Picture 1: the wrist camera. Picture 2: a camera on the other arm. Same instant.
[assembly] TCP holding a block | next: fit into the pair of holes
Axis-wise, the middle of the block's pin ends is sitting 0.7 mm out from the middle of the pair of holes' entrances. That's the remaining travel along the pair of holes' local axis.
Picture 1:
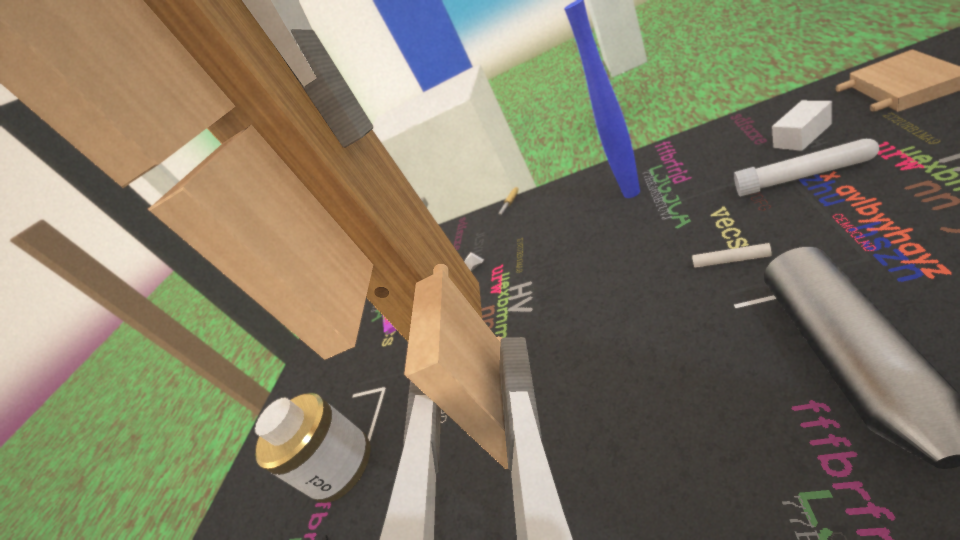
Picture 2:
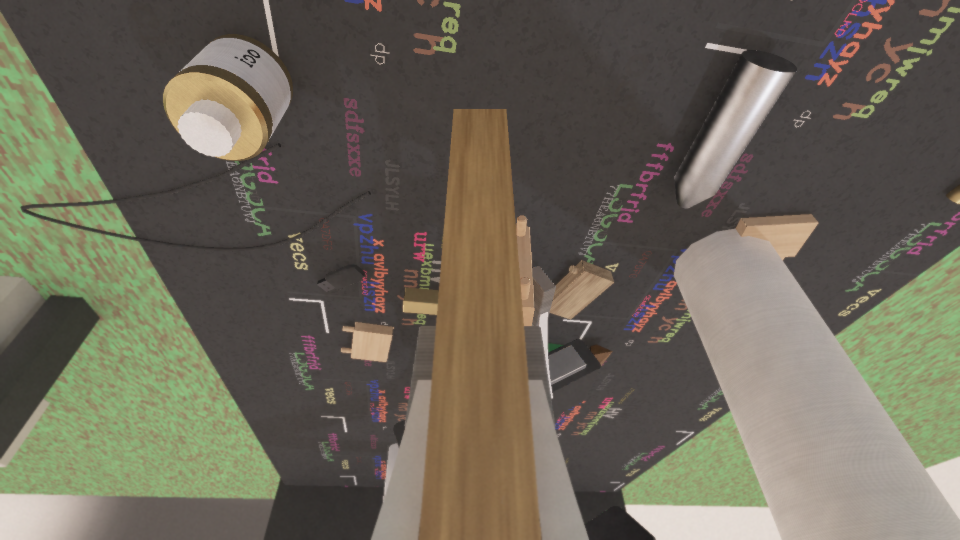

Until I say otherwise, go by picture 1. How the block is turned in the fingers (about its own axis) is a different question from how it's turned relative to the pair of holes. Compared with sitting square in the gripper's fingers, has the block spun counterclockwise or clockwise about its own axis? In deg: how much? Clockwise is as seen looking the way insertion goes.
counterclockwise, 30°
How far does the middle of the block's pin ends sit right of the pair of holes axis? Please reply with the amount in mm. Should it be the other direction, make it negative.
21.7
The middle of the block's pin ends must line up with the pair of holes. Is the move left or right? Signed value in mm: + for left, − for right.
21.7
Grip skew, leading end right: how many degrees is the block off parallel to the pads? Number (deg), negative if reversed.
0
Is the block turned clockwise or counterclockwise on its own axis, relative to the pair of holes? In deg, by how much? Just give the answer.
counterclockwise, 2°
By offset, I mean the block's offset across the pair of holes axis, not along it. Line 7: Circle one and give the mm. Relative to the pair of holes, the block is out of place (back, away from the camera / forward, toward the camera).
Forward, toward the camera, 11.5 mm
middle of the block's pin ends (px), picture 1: (471, 306)
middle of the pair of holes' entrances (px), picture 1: (413, 327)
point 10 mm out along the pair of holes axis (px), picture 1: (411, 347)
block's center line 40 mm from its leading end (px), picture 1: (475, 396)
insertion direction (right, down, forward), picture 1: [-0.06, -0.61, 0.79]
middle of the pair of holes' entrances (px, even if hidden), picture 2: (470, 248)
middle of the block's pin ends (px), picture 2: (523, 247)
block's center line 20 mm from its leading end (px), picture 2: (520, 275)
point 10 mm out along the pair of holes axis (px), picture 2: (471, 262)
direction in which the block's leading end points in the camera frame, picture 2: [0.01, -0.67, -0.74]
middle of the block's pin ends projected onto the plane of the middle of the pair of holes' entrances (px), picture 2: (523, 246)
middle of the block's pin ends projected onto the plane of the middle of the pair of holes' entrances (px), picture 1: (471, 305)
